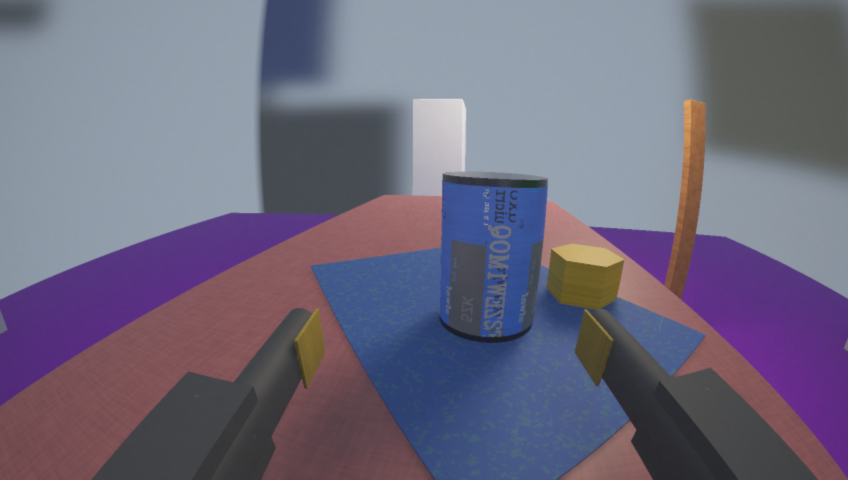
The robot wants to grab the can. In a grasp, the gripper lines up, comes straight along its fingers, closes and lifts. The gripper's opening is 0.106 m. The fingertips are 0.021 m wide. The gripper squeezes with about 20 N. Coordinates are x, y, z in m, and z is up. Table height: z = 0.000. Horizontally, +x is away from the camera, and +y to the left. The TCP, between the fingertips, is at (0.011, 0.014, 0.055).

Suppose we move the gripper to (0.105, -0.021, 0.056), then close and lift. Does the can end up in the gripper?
No.

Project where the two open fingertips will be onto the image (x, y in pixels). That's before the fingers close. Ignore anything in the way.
(414, 258) and (567, 259)
